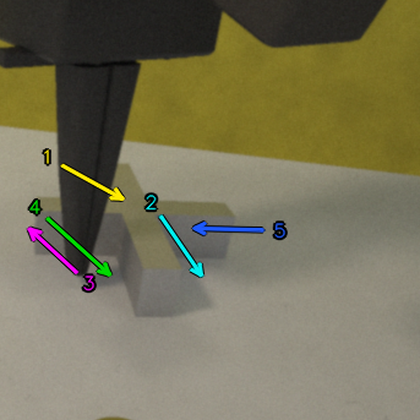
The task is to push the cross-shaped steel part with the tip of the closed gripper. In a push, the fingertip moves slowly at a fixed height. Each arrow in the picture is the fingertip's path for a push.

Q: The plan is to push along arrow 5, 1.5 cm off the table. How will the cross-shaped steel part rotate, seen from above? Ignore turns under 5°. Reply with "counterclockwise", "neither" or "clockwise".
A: neither

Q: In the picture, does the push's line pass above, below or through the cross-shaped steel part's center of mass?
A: Through it

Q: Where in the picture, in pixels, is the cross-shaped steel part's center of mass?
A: (131, 228)

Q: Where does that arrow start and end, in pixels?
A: From (262, 230) to (194, 228)
